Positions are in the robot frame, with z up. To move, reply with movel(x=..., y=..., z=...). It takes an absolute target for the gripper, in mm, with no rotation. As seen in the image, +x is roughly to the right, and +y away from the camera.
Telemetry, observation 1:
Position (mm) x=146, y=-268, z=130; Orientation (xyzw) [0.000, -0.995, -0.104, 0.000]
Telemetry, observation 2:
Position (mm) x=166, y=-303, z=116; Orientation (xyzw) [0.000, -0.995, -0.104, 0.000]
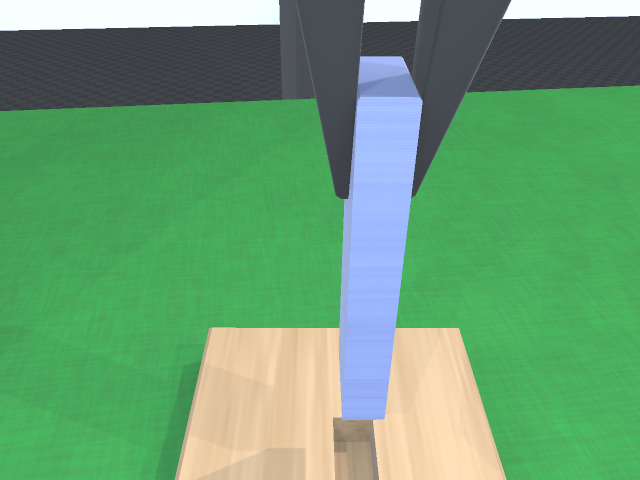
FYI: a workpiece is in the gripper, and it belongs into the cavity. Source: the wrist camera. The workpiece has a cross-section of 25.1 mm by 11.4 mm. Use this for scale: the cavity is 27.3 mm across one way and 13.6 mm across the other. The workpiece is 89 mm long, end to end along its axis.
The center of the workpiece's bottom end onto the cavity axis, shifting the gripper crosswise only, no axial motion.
movel(x=166, y=-303, z=116)
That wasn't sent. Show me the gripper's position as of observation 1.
x=146, y=-268, z=130
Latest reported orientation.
[0.000, -0.995, -0.104, 0.000]
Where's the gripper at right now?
x=166, y=-303, z=116
